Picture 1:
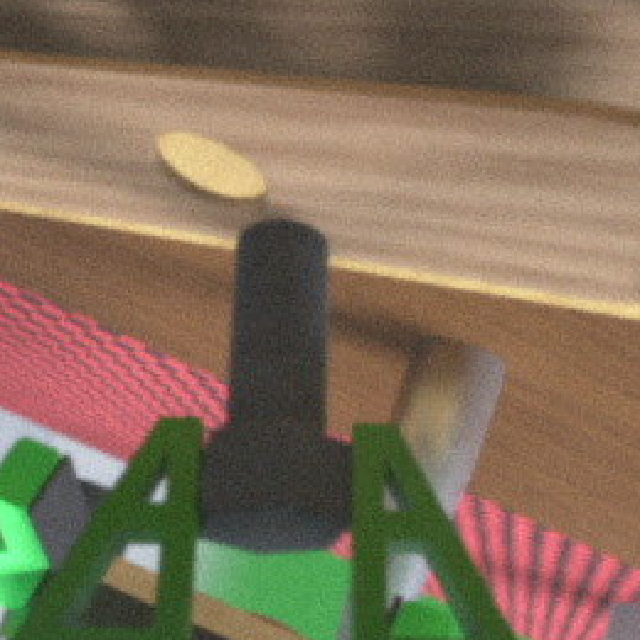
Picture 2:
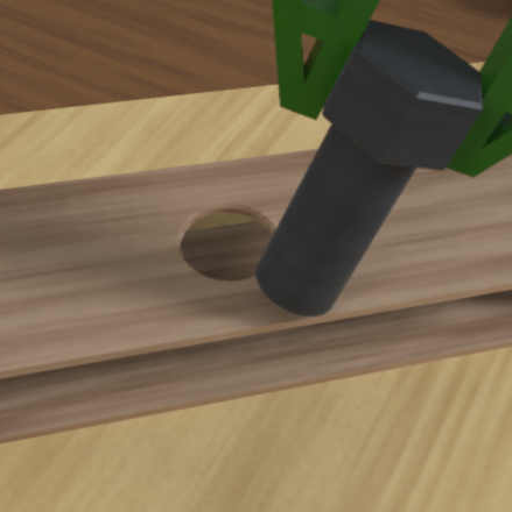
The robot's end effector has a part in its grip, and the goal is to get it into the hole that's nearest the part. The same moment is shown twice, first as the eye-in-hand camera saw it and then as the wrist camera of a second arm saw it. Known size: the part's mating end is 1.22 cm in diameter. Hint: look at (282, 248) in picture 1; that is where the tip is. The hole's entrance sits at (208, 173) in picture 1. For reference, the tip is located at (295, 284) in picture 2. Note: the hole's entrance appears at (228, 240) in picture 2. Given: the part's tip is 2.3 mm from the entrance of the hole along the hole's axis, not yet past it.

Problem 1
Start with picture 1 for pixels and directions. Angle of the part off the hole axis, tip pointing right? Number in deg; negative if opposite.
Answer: -15
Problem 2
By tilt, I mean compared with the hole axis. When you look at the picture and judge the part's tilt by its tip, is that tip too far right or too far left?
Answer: The tip is too far left.
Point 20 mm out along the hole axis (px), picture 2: (234, 142)
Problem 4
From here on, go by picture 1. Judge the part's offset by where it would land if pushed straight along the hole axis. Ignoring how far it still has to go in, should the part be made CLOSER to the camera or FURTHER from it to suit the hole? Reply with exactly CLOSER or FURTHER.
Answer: CLOSER
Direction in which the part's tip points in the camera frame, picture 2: [-0.38, 0.76, 0.52]
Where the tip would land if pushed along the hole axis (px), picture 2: (294, 294)
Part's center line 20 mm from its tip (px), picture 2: (356, 177)
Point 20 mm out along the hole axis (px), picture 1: (147, 320)
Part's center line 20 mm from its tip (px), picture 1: (277, 386)
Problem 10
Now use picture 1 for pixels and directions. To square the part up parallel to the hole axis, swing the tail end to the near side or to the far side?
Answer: Far side
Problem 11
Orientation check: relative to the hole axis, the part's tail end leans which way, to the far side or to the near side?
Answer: Near side
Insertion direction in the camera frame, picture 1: [0.33, -0.92, 0.22]
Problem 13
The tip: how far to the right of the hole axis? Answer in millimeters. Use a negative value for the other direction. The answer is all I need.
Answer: 11.9
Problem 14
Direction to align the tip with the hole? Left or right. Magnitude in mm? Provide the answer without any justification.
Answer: 11.9 mm left
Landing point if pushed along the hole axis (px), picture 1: (288, 233)
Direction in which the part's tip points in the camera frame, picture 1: [0.02, -0.92, 0.40]
